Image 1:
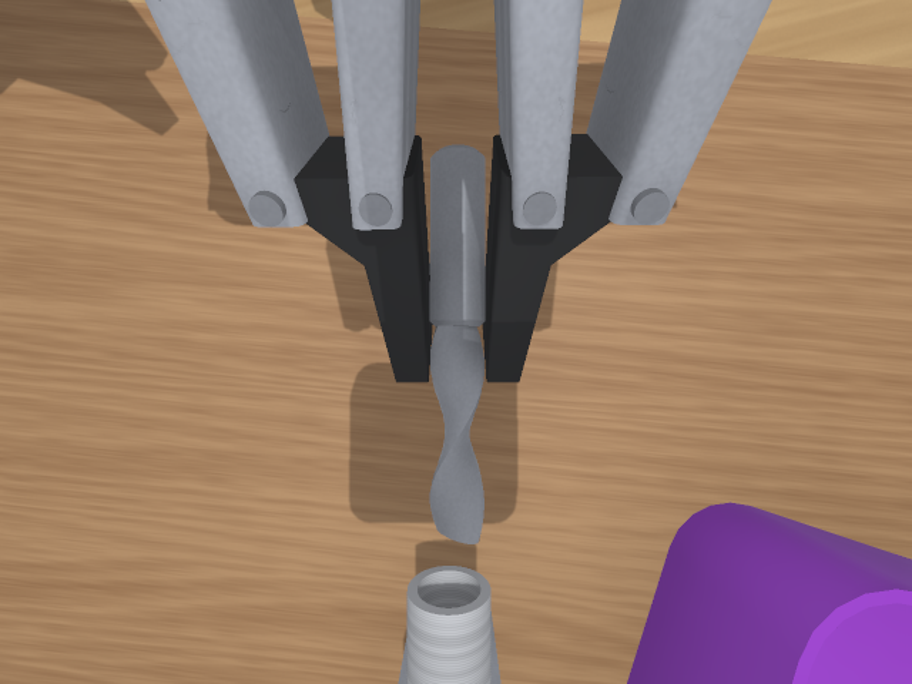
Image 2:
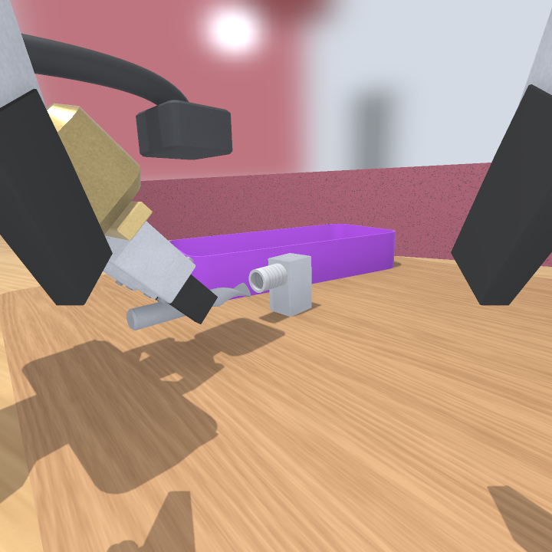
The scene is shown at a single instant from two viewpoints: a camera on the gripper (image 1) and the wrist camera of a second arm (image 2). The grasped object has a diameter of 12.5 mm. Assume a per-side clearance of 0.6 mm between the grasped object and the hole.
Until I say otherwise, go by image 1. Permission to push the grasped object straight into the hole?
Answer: Not yet. Swing the grasped object's rear end 2° away from the camera, pivoting on its leading end. Move the grasped object 1.7 mm left and 4.6 mm toward the camera. Then slide it straight in.
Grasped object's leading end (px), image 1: (456, 533)
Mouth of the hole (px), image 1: (449, 587)
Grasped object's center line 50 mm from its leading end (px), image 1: (457, 313)
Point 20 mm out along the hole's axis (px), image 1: (449, 493)
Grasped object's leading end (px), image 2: (246, 289)
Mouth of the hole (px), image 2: (256, 281)
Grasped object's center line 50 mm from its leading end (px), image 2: (186, 305)
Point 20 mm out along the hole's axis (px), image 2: (236, 287)
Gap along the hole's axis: 9.5 mm
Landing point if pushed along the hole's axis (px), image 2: (255, 286)
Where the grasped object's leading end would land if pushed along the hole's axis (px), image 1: (456, 575)
